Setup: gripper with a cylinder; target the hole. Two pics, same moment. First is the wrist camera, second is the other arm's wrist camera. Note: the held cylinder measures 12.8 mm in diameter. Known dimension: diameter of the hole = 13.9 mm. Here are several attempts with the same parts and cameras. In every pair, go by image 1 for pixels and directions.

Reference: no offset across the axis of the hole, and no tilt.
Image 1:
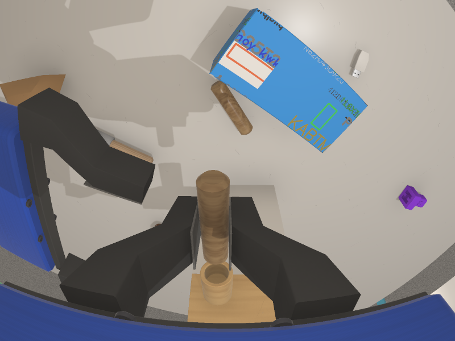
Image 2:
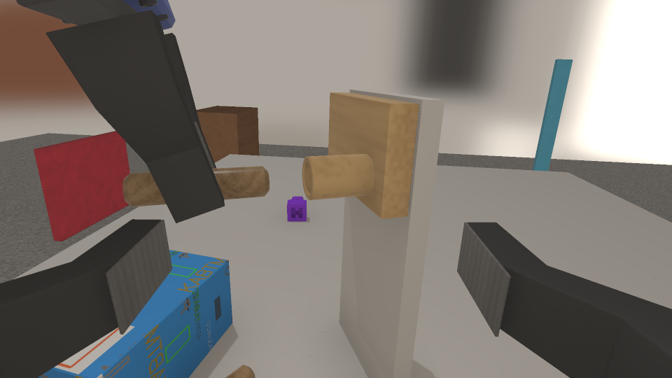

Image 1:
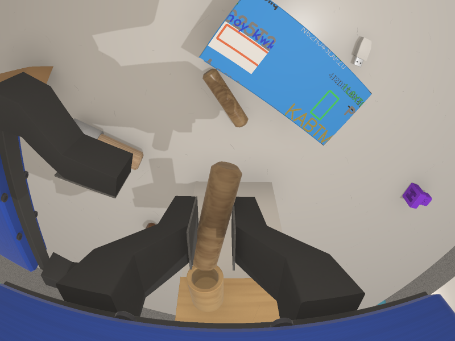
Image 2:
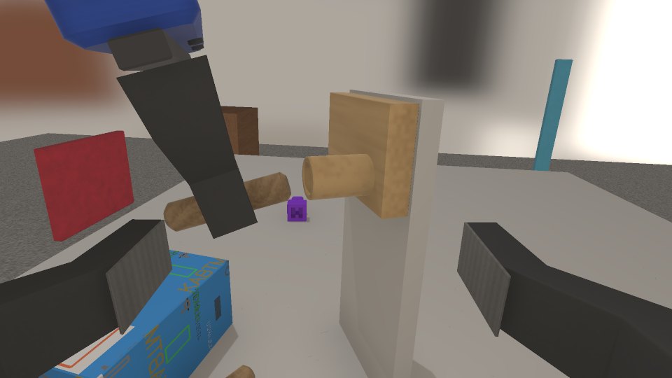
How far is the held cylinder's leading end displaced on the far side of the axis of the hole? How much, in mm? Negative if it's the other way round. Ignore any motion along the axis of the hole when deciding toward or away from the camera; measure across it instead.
2.3
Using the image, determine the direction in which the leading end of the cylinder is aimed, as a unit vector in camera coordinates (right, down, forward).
[-0.23, 0.92, 0.32]

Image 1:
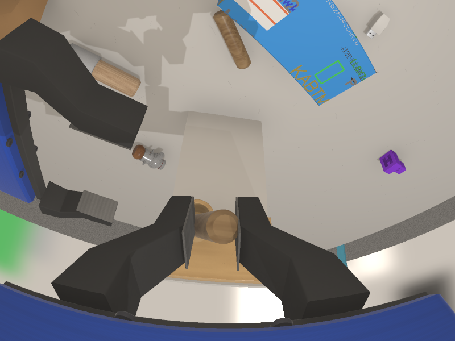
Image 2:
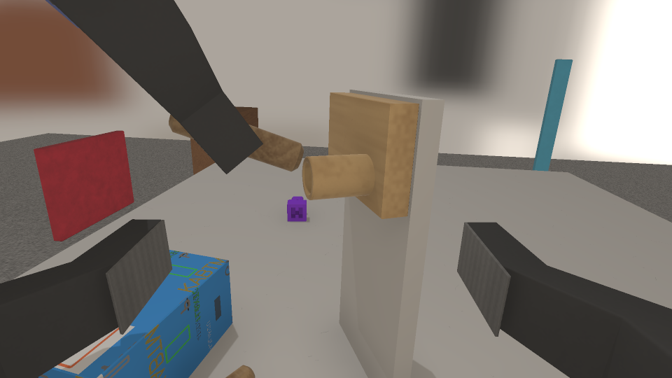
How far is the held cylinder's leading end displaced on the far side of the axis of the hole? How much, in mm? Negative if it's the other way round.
-8.7
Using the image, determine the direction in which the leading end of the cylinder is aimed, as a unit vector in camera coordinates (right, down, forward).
[-0.30, 0.21, 0.93]
